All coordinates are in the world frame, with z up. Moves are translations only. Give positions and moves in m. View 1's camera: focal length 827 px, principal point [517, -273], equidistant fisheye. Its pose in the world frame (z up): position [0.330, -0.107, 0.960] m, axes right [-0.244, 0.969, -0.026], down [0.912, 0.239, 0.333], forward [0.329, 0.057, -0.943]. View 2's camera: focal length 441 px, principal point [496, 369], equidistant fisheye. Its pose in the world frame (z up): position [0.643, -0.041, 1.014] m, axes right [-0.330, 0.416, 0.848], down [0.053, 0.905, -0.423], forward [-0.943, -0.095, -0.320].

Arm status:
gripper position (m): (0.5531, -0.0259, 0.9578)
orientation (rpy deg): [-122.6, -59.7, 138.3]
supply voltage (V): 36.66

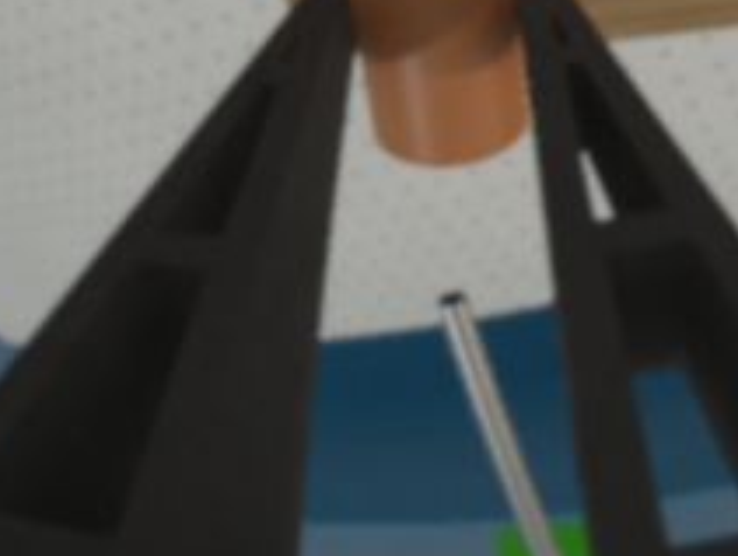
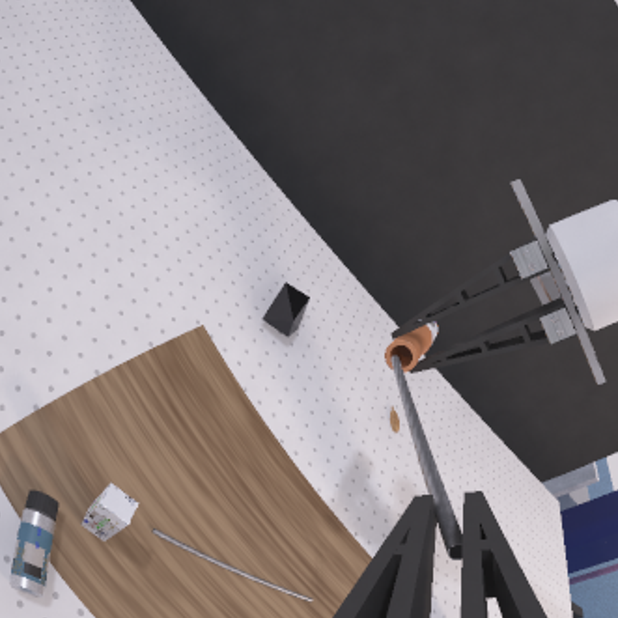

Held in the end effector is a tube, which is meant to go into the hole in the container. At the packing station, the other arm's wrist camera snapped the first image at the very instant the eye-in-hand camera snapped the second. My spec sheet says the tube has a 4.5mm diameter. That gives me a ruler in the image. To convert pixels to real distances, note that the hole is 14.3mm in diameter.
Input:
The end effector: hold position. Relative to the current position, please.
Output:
(0.0000, 0.0000, 0.0000)

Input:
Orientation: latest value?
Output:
[-122.6, -59.7, 138.3]

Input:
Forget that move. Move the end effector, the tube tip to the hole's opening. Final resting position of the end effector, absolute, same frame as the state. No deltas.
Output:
(0.5263, -0.0322, 0.9468)
